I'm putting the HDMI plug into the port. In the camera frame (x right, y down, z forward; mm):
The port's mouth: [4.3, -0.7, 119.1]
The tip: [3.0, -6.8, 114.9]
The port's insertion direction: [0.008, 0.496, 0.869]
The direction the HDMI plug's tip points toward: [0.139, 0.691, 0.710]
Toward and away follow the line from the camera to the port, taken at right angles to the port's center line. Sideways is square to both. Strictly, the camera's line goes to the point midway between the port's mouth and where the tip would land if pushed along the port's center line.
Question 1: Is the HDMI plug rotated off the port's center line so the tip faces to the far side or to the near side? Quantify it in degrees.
14° to the near side
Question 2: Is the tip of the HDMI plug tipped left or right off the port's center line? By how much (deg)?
8° right
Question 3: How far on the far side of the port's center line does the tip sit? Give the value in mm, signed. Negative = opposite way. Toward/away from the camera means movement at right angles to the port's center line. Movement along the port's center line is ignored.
+3.1
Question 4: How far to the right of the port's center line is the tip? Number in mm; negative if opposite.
-1.4
